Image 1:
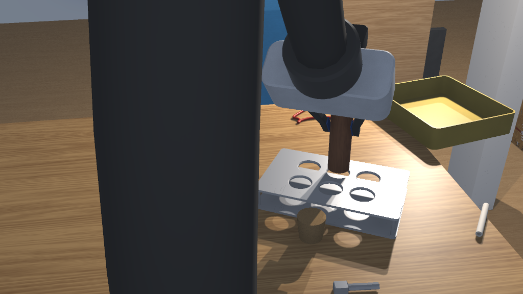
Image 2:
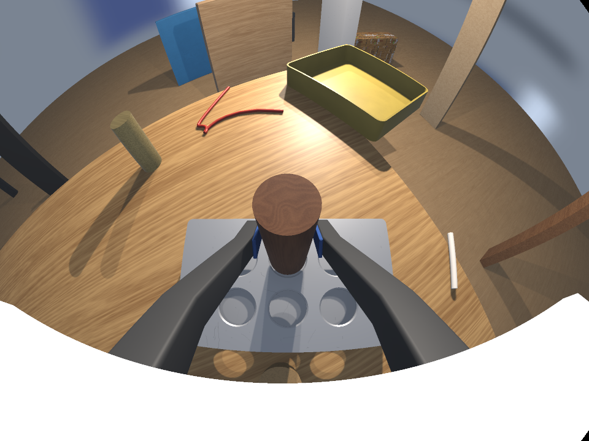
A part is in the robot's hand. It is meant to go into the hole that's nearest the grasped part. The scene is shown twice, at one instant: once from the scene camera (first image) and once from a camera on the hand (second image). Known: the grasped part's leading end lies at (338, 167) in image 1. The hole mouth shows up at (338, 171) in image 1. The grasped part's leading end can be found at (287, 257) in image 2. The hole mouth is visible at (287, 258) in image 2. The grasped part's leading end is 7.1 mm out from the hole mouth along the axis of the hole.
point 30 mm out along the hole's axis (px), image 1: (339, 153)
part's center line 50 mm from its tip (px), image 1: (340, 135)
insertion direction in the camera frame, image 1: [0.02, 0.87, 0.50]
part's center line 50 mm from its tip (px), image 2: (287, 237)
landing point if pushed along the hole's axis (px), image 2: (287, 259)
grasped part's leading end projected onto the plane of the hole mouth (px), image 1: (338, 171)

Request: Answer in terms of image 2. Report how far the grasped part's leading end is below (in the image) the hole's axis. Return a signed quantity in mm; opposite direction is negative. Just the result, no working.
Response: +0.4

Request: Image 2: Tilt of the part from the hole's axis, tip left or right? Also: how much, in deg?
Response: 0°
